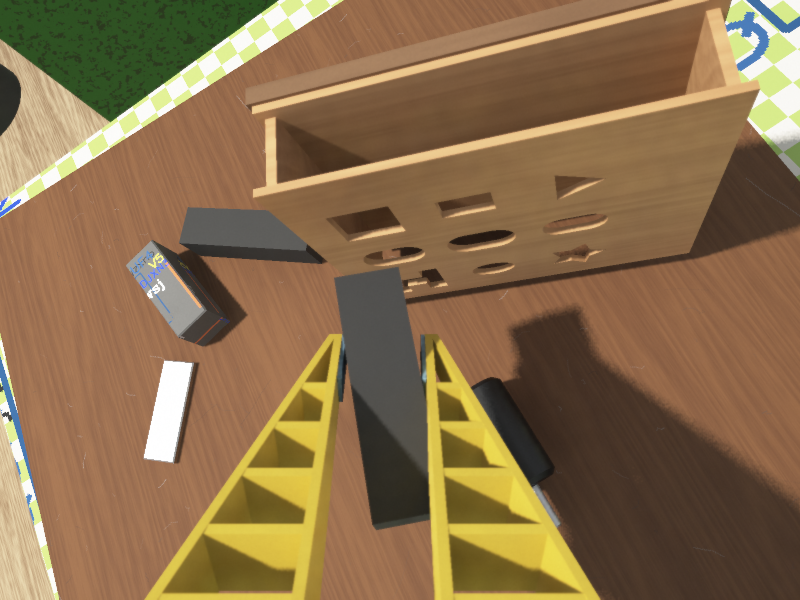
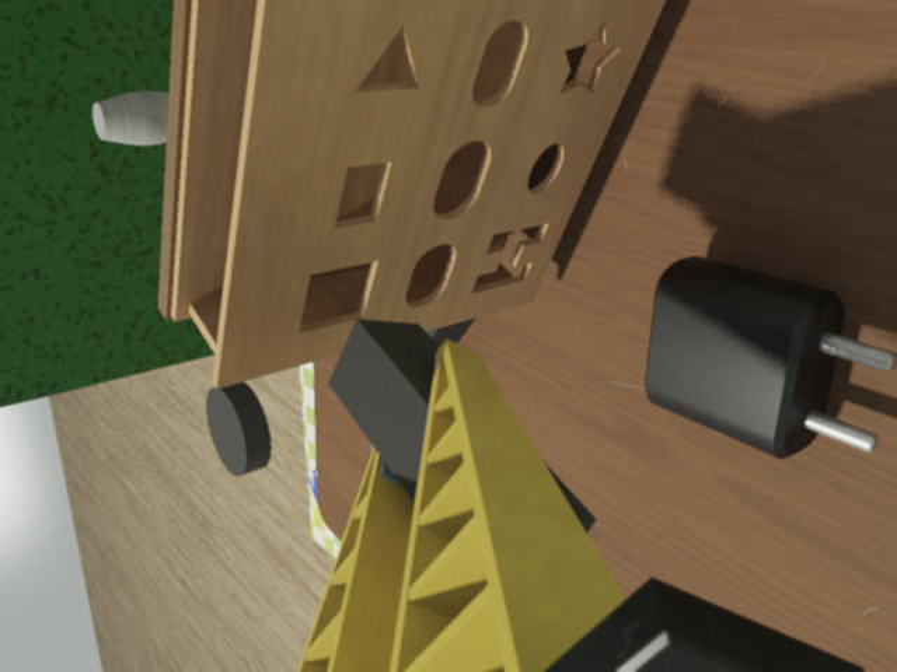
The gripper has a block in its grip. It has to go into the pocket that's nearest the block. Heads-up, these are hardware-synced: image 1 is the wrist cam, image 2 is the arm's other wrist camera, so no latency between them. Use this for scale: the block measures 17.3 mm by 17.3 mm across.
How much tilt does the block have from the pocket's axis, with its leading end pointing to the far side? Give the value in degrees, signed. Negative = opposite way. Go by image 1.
6

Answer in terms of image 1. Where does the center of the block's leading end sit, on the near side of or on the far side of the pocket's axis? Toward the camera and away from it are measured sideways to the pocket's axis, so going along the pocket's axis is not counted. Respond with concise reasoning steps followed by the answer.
Image 1: leading end at [368, 285], pocket at [366, 224]
Image 2: leading end at [373, 353], pocket at [338, 297]
Let g be the gap along the axis, d the offset away from image 1's camera, and s the offset to the right in image 1
s ≈ -0.7 mm
In image 1 it looks 16.8 mm out along the axis: 0.91 g + 0.41 d = 16.8
In image 2 it looks -1.5 mm across the axis (right is positive): 0.58 d + 0.82 s = -1.5
Solving: g = 19.2 mm, d = -1.6 mm
Final answer: near side

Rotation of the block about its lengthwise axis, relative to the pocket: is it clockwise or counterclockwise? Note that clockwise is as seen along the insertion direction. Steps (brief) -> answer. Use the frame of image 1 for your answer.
Across its leading end, its midline runs from [337, 291] to [399, 280]
Matched to the pocket, that would run from [339, 294] to [397, 277]
So it's rolled about 16° clockwise
Final answer: clockwise

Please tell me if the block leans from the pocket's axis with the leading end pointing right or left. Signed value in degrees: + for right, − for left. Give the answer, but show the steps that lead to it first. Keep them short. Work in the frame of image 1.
Leading end at [368, 285]
50 mm back along its center line: [400, 467]
If it were straight, that would be at [381, 472]
The difference has a component of 19.7 px right
At about 4.01 px/mm, that's 19.7 / 4.01 = 4.9 mm
Its tail end leans asin(4.9 / 50) = 6° that way, so its leading end points left
Final answer: -6
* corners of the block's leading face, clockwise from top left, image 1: [333, 277], [398, 266], [399, 293], [340, 303]
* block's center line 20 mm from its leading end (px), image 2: [418, 408]
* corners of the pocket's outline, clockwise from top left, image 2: [310, 274], [378, 261], [362, 317], [298, 333]
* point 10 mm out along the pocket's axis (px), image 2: [359, 324]
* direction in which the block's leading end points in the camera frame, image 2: [-0.53, -0.57, 0.63]
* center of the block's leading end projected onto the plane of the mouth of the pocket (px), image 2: [331, 299]
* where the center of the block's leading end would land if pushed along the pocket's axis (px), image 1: [364, 222]

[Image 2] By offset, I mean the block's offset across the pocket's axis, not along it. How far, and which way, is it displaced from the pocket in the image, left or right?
1.5 mm left

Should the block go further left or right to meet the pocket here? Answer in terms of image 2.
right
